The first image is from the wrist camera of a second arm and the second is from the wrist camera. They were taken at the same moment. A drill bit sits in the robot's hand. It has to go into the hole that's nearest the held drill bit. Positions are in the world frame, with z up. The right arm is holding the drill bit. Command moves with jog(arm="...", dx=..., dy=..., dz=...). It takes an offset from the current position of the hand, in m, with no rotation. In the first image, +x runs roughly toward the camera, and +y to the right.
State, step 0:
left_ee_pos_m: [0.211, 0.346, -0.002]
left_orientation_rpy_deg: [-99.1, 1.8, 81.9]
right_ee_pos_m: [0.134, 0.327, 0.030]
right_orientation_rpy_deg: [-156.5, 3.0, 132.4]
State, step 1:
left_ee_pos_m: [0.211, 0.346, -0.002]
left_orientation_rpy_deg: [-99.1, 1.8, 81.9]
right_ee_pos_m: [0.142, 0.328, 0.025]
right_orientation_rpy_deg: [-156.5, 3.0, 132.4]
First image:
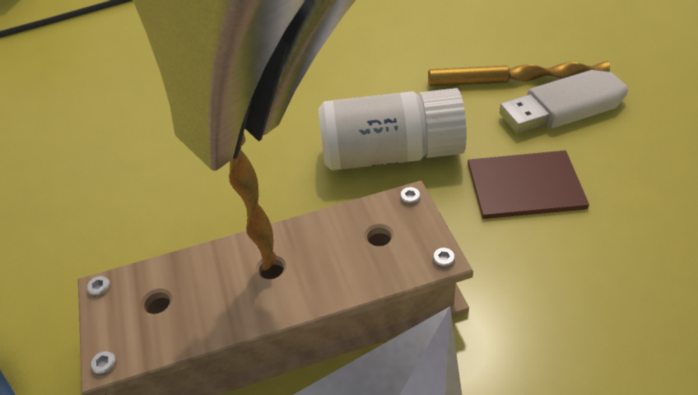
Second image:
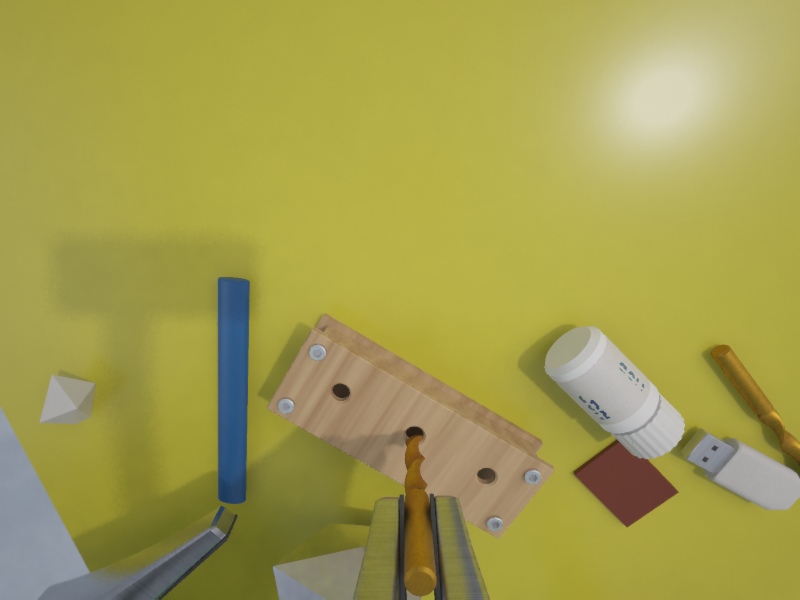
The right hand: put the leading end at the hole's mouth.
jog(arm="right", dx=0.000, dy=0.000, dz=-0.002)
